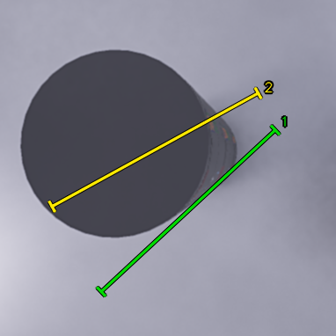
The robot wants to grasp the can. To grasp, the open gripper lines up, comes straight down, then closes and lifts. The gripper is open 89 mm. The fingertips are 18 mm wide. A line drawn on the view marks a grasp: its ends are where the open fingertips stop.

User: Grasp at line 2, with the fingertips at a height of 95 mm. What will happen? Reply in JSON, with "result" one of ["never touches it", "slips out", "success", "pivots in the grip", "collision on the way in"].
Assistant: {"result": "success"}
